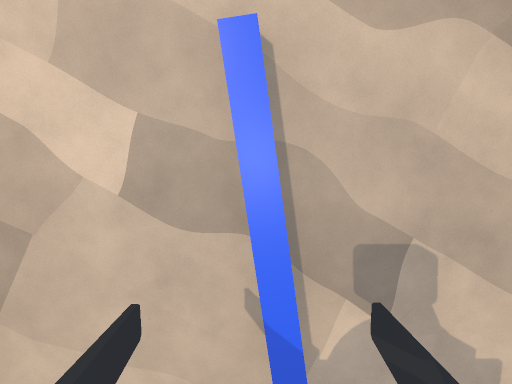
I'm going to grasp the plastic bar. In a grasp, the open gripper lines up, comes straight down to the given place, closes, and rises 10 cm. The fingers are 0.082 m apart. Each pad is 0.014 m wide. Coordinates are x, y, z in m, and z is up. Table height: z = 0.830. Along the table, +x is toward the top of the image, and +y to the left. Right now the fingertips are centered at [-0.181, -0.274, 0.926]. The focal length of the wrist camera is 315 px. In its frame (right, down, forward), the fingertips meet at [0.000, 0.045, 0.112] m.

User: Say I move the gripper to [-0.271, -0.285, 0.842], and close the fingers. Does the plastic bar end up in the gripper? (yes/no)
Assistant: yes
